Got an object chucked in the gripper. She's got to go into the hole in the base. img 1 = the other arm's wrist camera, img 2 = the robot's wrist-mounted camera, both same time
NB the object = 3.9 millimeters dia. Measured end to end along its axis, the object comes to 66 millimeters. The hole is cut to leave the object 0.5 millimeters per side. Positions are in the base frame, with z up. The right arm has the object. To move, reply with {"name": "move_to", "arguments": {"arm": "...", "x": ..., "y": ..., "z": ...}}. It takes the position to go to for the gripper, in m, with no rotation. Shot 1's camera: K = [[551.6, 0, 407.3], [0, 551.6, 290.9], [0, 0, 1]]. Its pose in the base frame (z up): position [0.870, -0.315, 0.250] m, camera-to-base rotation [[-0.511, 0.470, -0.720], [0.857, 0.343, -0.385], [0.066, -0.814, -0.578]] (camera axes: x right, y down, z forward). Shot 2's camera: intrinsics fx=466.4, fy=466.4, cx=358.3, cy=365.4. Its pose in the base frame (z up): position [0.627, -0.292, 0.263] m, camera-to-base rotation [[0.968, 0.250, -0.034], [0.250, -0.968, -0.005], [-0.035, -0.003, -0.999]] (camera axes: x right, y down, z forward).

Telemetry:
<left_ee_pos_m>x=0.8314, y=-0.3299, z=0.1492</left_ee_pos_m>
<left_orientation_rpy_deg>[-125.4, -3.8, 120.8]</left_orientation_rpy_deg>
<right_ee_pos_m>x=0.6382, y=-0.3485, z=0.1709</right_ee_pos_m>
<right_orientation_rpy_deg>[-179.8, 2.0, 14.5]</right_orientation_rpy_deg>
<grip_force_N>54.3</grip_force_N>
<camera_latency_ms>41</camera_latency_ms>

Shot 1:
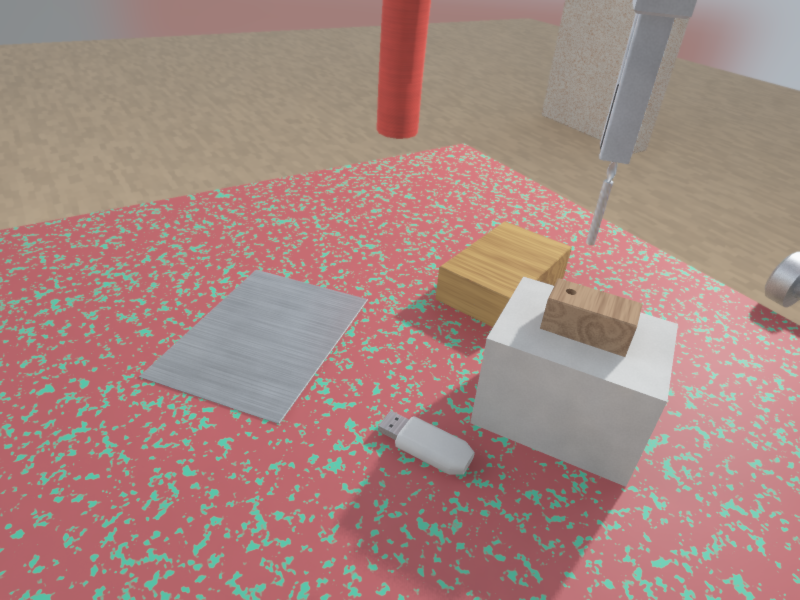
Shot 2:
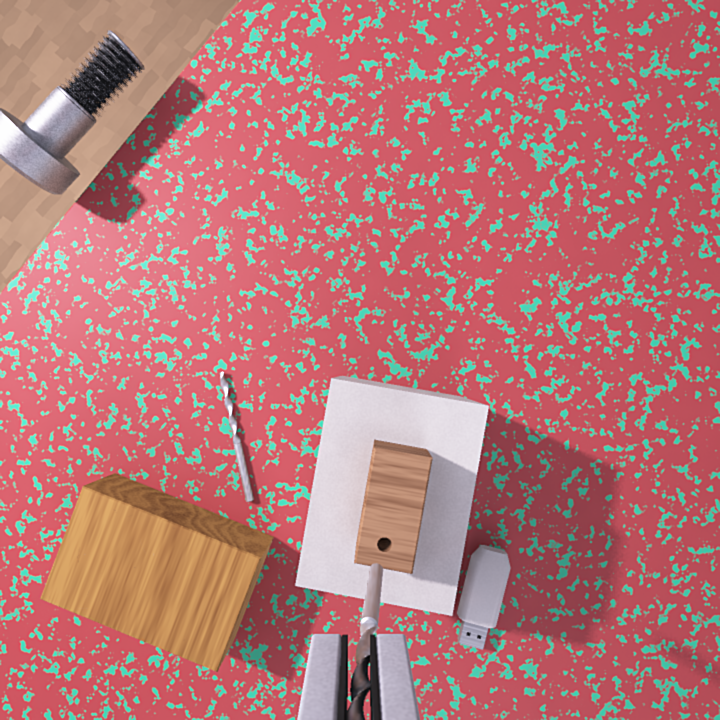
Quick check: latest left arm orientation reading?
[-125.4, -3.8, 120.8]
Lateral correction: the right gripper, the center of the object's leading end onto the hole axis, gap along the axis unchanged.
{"name": "move_to", "arguments": {"arm": "right", "x": 0.6415, "y": -0.3501, "z": 0.1709}}
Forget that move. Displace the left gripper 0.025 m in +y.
{"name": "move_to", "arguments": {"arm": "left", "x": 0.8314, "y": -0.3049, "z": 0.1492}}
